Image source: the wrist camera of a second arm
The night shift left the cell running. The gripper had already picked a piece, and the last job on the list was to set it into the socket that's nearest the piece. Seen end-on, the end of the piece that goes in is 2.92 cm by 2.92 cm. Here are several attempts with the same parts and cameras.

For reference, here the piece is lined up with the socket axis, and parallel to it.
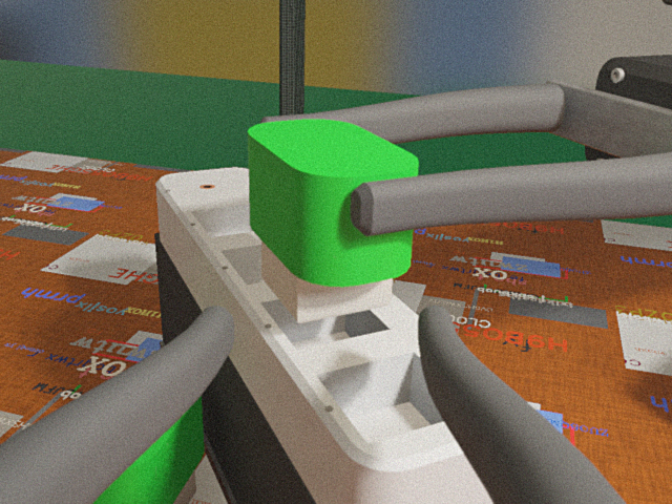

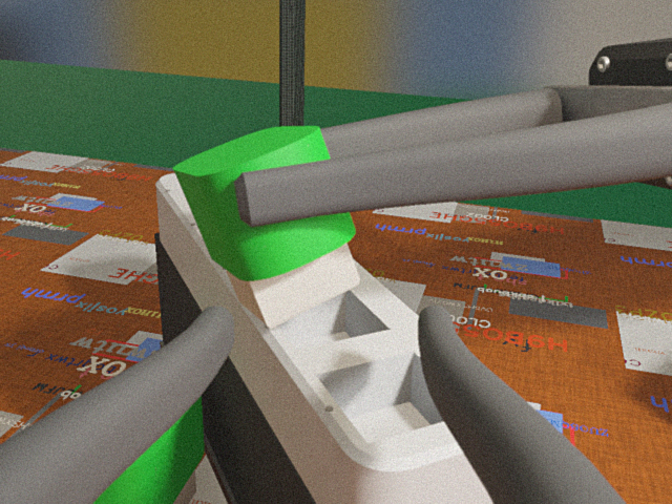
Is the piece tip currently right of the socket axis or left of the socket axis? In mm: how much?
left, 7.5 mm
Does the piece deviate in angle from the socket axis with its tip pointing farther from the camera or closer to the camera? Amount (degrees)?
closer, 6.4 deg
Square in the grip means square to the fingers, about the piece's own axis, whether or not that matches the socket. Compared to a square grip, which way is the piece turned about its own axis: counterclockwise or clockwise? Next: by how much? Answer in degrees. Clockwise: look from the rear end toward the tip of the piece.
counterclockwise, 10.2 deg

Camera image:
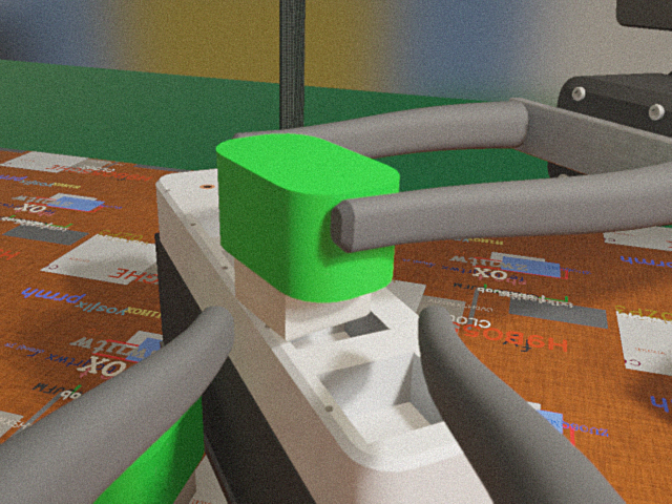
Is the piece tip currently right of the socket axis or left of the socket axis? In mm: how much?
left, 6.7 mm
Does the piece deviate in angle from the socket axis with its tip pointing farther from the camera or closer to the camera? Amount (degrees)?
0.0 deg
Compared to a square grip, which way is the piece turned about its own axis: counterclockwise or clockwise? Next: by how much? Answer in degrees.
counterclockwise, 6.4 deg

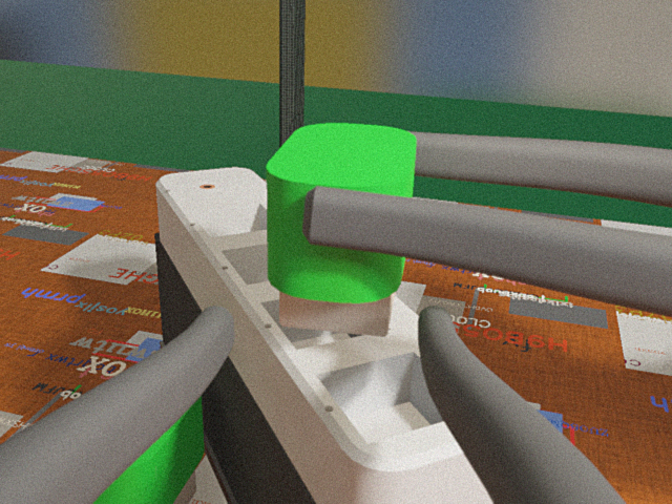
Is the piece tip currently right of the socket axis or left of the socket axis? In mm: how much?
right, 5.1 mm
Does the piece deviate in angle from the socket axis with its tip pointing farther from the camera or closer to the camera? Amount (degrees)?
0.0 deg
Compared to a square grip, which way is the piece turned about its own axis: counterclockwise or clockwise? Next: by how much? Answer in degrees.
clockwise, 4.6 deg
